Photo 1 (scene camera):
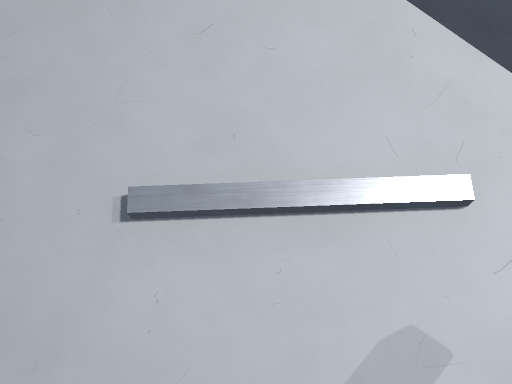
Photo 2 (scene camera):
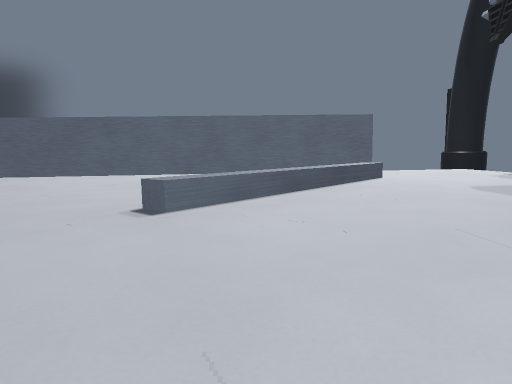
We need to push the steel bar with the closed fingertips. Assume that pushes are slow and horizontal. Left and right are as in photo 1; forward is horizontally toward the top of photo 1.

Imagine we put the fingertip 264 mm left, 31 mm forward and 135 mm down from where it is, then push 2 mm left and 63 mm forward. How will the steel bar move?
It slides, and turns counterclockwise by about 25° (seen from above).
